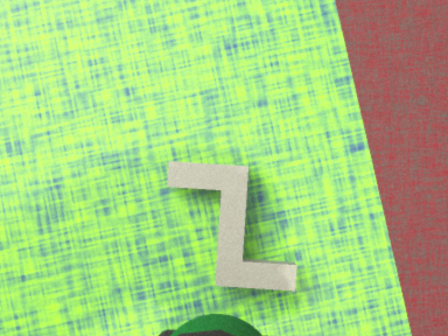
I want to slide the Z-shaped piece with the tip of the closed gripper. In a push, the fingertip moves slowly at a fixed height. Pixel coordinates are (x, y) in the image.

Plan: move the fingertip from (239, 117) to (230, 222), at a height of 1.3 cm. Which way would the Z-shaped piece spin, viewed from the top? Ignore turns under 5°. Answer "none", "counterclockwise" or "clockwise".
none
